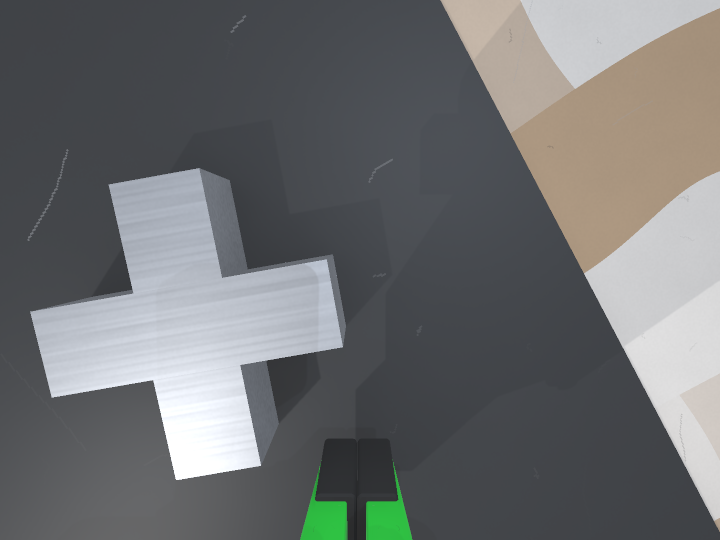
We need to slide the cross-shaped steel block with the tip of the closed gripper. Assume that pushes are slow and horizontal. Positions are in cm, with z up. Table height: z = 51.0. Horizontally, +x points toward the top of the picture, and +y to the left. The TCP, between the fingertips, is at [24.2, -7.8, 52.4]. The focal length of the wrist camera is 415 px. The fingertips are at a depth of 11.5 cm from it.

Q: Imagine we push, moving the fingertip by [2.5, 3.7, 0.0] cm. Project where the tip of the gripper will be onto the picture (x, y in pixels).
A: [220, 396]

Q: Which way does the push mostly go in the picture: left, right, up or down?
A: left

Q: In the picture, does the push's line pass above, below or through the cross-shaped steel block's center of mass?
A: Below it

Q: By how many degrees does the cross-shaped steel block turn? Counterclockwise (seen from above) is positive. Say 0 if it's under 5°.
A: -22

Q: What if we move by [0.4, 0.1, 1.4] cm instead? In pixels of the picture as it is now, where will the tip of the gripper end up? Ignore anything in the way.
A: [352, 503]
